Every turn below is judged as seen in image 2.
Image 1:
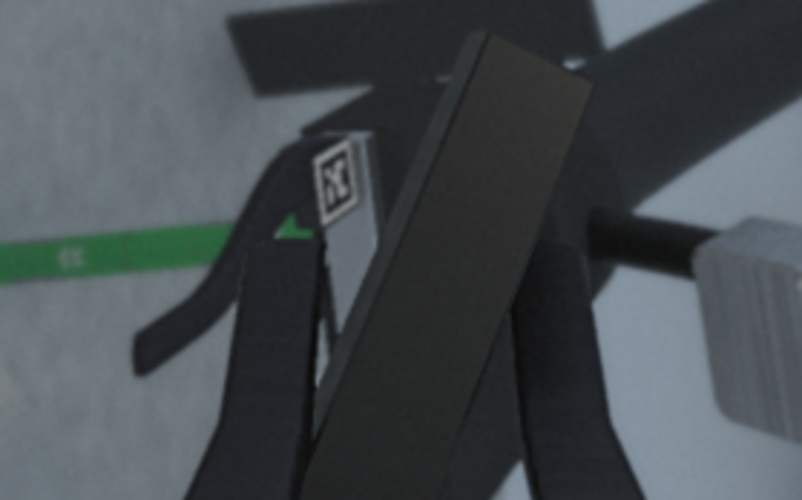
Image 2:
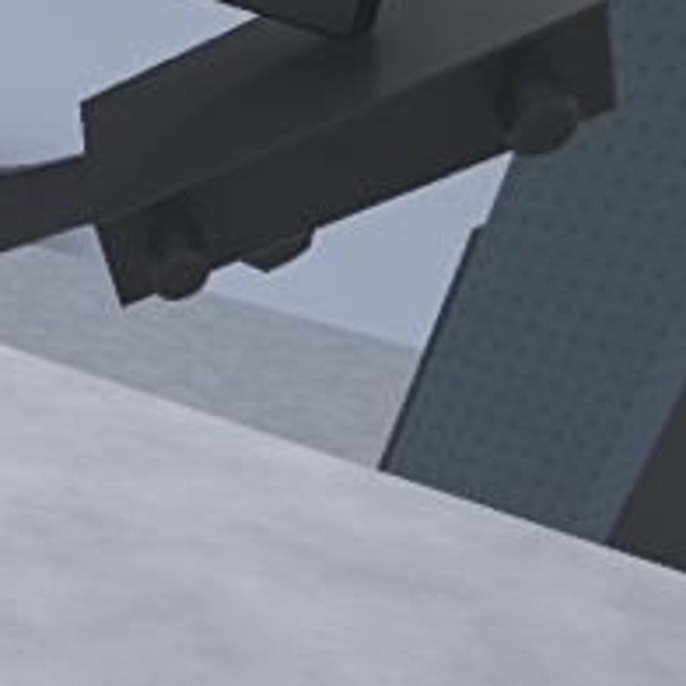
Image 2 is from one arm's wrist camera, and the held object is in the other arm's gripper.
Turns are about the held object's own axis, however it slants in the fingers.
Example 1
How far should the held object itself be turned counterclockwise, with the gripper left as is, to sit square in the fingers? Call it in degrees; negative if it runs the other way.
-25
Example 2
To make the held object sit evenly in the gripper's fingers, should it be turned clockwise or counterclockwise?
Clockwise
